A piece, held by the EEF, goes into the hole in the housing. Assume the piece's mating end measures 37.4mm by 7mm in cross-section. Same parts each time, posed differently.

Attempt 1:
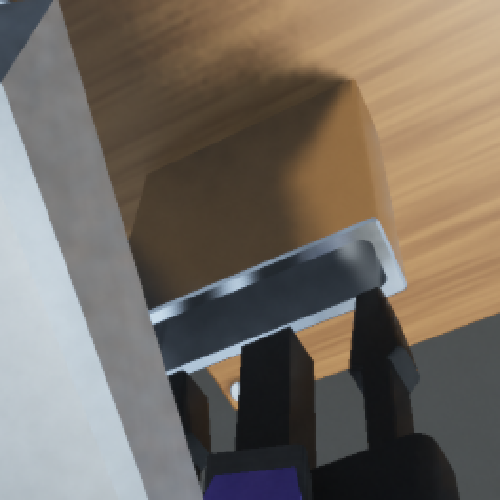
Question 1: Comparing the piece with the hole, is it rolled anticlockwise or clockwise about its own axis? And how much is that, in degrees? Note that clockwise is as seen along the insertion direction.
2.8° anticlockwise
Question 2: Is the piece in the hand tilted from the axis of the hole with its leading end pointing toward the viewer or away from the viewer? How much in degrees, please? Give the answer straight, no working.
2.9° toward
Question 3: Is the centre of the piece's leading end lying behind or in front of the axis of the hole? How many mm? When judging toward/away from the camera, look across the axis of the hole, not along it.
1.6 mm behind
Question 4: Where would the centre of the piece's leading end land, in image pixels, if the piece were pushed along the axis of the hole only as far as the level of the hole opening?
[278, 321]
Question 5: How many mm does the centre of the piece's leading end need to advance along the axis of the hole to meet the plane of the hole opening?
7.3 mm

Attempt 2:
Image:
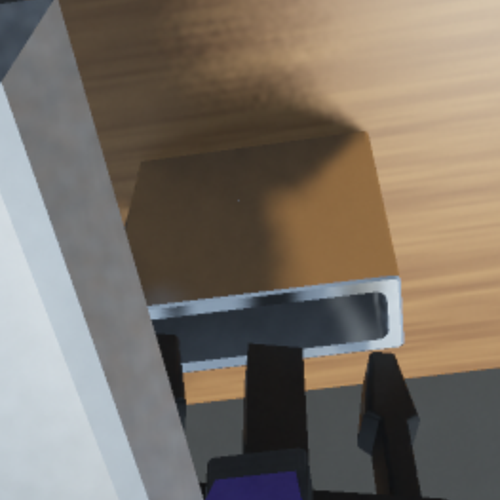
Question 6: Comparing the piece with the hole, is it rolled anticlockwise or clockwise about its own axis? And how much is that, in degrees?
14.3° clockwise
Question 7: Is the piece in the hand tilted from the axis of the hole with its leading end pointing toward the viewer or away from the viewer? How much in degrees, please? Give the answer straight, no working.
0.0°
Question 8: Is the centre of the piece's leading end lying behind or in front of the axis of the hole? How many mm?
0.3 mm behind
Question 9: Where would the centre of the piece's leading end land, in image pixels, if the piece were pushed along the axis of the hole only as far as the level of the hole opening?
[272, 333]
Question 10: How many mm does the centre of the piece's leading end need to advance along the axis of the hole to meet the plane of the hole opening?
7.5 mm

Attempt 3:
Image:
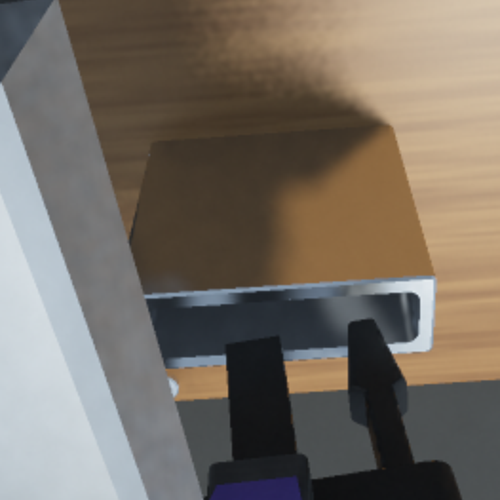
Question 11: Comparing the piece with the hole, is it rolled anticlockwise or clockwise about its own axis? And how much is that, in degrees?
3.9° anticlockwise
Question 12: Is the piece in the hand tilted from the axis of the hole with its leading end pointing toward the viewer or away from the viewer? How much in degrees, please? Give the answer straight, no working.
1.7° toward
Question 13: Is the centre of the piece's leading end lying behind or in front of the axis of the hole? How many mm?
4.2 mm behind
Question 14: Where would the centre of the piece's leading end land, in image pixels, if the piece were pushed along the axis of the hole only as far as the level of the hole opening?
[256, 351]
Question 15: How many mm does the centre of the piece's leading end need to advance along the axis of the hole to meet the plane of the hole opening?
1.4 mm

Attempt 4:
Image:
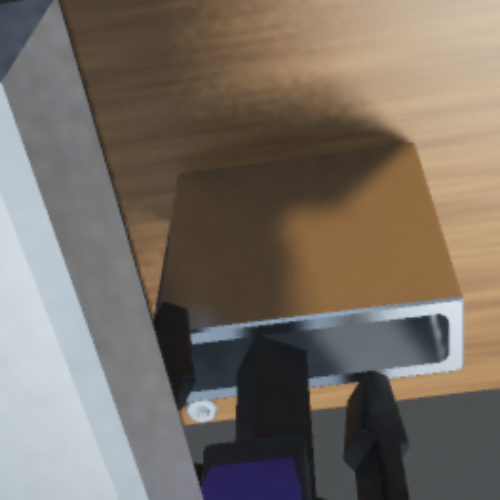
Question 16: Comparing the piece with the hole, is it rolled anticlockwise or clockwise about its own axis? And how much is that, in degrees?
31.2° clockwise
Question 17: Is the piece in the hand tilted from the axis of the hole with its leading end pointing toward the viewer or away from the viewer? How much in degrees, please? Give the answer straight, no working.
1.4° toward
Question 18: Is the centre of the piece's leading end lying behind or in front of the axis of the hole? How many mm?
0.2 mm behind
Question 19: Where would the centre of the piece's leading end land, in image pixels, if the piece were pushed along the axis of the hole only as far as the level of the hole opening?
[271, 357]
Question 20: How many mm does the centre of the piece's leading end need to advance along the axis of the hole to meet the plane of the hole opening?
0.5 mm

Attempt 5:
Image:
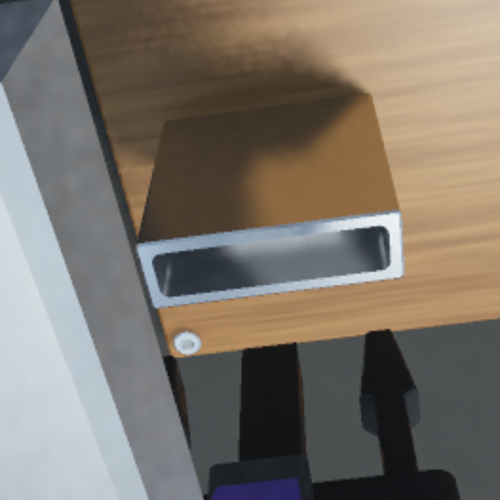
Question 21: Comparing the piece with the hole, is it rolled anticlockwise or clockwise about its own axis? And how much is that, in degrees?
0.0°
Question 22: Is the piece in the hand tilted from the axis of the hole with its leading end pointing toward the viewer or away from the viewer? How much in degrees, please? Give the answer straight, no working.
0.0°
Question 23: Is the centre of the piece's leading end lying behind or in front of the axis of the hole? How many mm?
0.0 mm
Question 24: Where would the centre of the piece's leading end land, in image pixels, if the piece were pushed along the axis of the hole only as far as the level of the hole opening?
[272, 262]
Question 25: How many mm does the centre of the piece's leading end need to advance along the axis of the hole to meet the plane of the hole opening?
27.5 mm

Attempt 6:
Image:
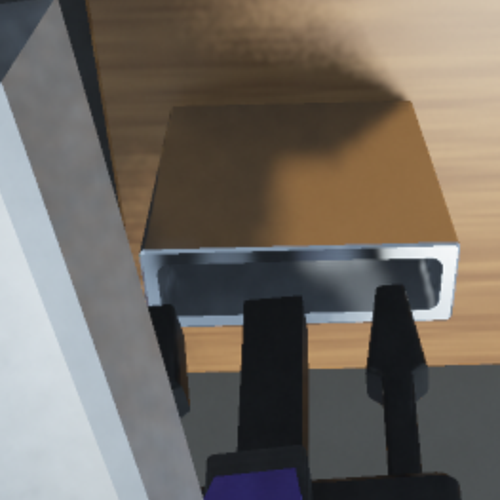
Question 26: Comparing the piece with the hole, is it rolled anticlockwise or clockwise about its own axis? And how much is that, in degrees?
6.5° anticlockwise
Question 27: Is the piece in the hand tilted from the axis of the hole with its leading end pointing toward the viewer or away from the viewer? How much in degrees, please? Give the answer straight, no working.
14.4° toward
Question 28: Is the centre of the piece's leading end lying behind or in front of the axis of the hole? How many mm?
0.1 mm in front
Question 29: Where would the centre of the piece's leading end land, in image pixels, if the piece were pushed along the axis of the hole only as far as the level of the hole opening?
[276, 288]
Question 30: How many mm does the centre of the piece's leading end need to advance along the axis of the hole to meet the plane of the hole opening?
6.2 mm

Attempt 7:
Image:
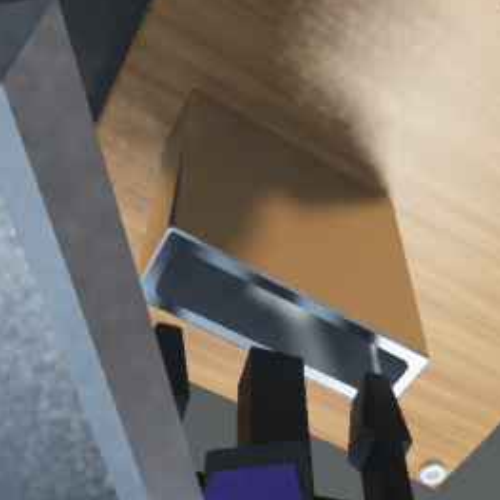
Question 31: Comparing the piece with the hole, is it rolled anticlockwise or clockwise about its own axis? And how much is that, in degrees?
13.5° anticlockwise
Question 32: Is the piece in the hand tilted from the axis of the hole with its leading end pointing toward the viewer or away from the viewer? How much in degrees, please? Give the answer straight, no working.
1.4° away
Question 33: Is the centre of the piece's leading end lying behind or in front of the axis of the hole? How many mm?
2.8 mm behind
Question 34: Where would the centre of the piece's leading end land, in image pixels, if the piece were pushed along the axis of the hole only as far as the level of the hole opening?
[269, 346]
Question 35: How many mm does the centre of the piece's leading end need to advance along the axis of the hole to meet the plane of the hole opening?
5.7 mm

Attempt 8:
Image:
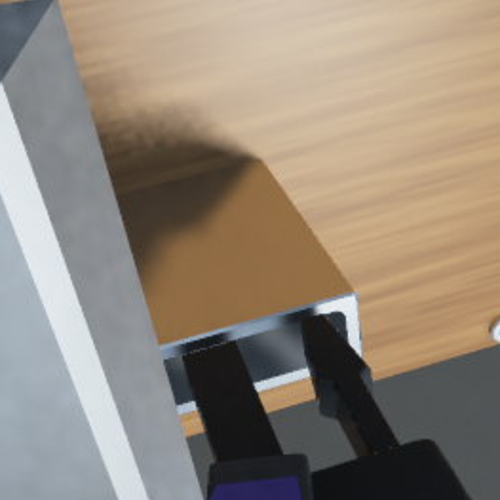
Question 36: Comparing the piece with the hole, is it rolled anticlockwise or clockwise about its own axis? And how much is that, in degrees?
0.0°
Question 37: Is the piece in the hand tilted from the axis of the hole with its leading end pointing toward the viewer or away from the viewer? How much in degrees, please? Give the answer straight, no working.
2.7° toward
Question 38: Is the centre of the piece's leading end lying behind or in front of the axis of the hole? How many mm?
2.2 mm in front
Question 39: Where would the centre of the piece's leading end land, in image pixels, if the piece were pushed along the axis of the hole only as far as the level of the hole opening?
[209, 359]
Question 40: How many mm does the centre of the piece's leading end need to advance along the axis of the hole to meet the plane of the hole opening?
1.7 mm
